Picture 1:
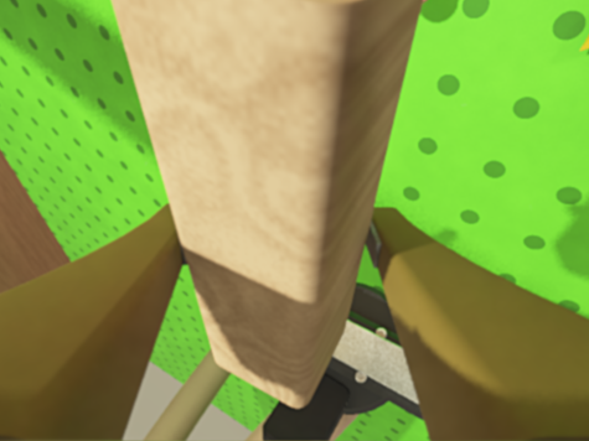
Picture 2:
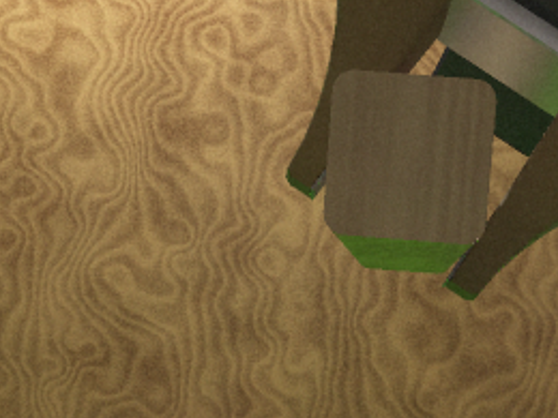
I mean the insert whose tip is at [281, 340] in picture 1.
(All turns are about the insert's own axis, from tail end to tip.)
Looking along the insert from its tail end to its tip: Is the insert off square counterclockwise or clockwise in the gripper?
clockwise
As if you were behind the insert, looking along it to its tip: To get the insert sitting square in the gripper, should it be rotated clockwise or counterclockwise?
counterclockwise
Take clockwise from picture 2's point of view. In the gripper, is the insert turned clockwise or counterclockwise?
counterclockwise
